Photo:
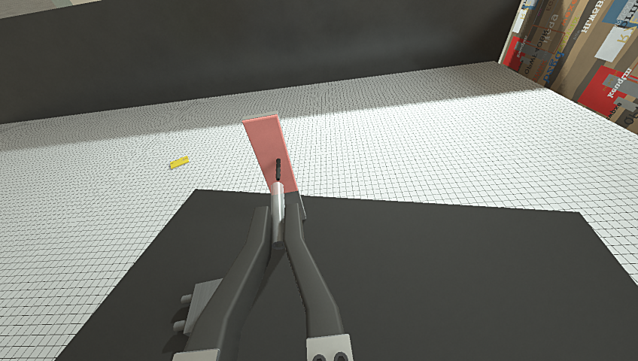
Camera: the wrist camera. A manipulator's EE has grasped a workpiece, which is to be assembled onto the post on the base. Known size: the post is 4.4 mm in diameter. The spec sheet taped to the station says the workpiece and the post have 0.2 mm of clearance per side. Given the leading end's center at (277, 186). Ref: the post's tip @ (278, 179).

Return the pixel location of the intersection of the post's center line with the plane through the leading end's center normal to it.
(277, 192)

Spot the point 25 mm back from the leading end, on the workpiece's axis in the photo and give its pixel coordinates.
(278, 210)

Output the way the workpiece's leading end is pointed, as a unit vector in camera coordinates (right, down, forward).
[-0.16, -0.67, 0.72]

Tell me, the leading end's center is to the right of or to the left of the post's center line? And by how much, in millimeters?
0.5 mm left

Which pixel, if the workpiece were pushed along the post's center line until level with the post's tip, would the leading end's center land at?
(277, 173)

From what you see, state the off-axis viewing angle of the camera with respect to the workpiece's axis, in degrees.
44

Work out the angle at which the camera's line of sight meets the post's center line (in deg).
41

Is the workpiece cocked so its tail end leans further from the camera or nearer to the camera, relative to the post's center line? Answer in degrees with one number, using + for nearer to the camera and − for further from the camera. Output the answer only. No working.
-1

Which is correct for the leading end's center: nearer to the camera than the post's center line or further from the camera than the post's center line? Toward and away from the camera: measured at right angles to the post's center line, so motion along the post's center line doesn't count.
Nearer
